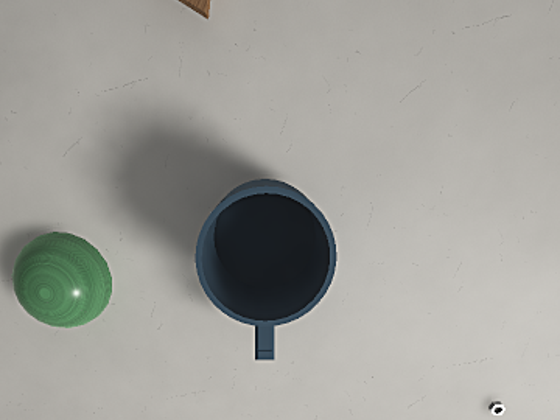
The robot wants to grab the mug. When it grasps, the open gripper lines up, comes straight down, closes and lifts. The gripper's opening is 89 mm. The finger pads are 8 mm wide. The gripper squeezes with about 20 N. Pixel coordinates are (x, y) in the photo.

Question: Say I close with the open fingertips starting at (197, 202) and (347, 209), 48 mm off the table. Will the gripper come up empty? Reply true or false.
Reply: true
